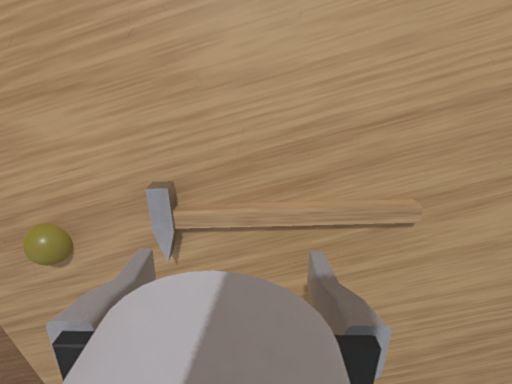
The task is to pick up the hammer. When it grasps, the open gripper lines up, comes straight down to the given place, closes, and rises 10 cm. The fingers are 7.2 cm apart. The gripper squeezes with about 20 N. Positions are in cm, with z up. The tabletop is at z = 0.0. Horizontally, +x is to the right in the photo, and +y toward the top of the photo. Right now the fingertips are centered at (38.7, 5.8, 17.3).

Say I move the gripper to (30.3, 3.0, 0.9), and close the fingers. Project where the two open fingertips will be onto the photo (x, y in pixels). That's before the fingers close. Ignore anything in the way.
(125, 193) and (196, 194)

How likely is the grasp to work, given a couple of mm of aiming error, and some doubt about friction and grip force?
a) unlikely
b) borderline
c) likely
c
